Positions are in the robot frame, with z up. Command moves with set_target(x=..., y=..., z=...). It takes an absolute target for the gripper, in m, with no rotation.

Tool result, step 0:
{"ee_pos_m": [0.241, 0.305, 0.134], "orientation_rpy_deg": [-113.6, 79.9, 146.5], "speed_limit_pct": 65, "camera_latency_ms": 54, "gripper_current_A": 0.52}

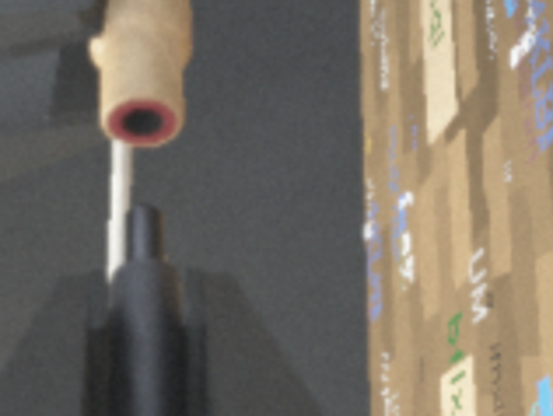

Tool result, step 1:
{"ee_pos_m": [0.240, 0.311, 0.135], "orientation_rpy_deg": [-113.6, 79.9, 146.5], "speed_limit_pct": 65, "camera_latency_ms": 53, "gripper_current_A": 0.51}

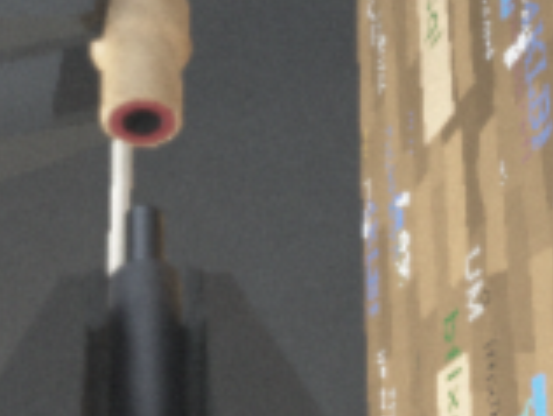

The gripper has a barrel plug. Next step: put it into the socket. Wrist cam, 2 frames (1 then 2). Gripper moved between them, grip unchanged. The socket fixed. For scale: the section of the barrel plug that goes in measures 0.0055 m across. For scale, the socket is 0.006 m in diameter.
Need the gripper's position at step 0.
[0.241, 0.305, 0.134]
